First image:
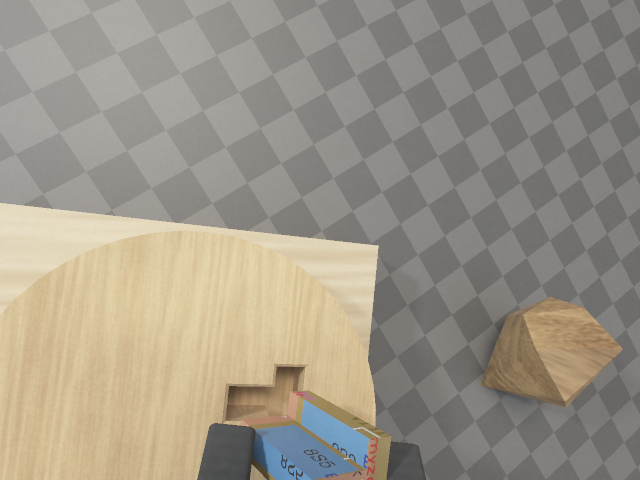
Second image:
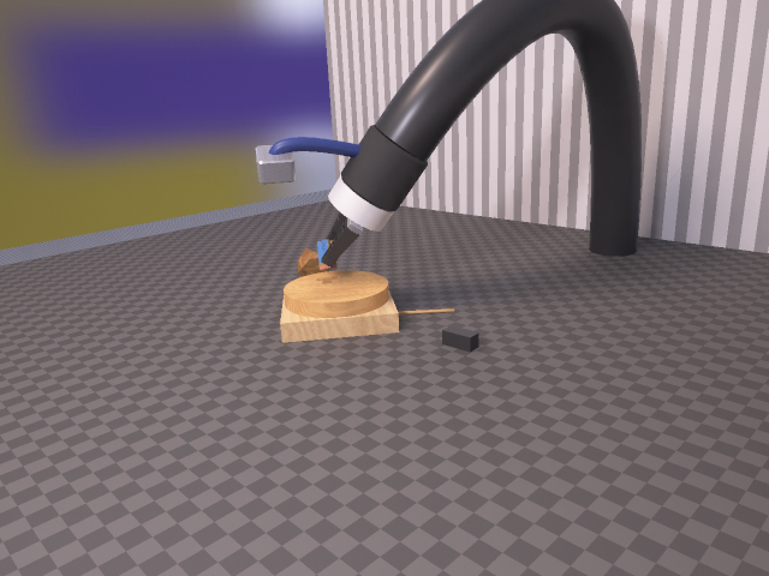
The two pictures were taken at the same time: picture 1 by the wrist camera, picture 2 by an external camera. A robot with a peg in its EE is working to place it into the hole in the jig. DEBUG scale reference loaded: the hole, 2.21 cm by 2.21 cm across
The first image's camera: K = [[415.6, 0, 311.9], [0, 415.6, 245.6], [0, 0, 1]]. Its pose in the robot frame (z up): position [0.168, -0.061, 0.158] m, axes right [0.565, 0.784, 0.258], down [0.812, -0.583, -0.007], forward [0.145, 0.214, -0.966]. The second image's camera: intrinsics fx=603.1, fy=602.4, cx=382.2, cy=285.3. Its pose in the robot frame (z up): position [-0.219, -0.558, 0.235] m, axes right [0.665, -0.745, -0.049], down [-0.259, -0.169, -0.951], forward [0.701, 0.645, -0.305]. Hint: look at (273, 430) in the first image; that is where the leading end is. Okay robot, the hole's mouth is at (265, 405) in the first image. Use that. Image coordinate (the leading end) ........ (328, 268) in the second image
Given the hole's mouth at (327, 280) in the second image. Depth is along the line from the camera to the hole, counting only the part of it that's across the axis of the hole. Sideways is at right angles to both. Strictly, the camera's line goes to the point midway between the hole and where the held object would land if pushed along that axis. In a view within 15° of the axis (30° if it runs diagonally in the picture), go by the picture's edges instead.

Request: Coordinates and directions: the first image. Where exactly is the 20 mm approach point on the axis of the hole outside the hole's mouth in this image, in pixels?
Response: (278, 434)

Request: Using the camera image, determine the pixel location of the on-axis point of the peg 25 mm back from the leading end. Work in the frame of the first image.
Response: (331, 475)

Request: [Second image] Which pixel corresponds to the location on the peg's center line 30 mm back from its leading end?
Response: (325, 241)

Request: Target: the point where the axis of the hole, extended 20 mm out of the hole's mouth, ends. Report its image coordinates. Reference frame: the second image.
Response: (326, 263)

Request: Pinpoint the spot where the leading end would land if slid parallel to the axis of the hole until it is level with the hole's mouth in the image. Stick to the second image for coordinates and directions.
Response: (328, 280)

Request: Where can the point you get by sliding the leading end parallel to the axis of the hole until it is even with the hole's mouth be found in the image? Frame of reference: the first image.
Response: (265, 410)

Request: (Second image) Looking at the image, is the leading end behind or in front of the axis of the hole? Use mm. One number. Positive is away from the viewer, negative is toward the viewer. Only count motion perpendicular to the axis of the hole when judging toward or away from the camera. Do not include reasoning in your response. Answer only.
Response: 0.1

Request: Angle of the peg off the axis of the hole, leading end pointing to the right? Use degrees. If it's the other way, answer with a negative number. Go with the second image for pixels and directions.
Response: 1

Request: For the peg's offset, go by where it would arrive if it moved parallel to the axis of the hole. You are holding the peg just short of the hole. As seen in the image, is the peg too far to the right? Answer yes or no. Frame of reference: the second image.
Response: Yes

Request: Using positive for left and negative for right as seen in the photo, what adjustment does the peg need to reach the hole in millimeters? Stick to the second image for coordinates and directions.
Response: +1.5 mm

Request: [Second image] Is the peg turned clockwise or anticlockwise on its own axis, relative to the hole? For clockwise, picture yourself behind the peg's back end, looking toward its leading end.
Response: clockwise

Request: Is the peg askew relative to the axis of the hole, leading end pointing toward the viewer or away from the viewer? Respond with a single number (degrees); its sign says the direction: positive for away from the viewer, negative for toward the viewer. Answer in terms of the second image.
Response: -19

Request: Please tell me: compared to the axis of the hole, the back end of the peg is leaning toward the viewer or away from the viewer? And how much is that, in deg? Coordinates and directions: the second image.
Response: away, 19 degrees

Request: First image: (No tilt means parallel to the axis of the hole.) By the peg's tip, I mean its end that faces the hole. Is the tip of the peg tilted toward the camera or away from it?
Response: toward
